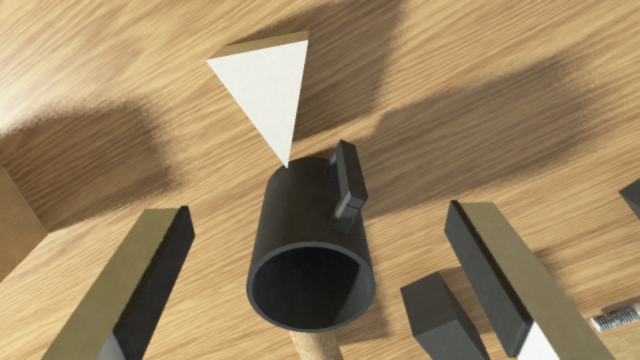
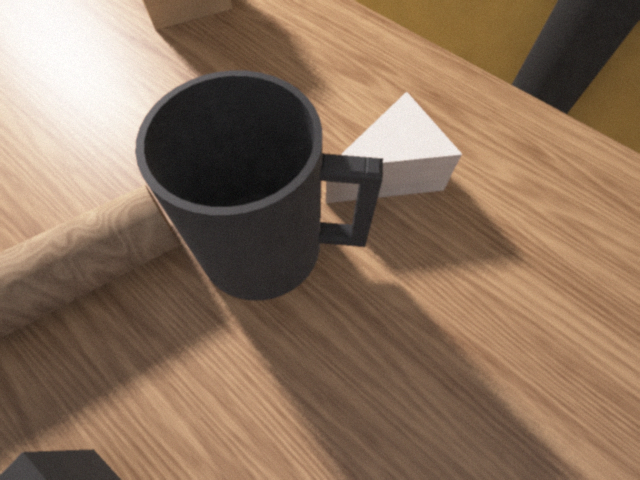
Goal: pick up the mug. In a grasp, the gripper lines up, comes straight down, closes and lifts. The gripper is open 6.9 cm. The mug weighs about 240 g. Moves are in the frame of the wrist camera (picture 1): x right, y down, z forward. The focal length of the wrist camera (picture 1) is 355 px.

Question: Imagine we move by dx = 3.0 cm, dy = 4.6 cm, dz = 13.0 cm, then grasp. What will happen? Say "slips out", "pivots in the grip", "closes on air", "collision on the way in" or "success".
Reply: success
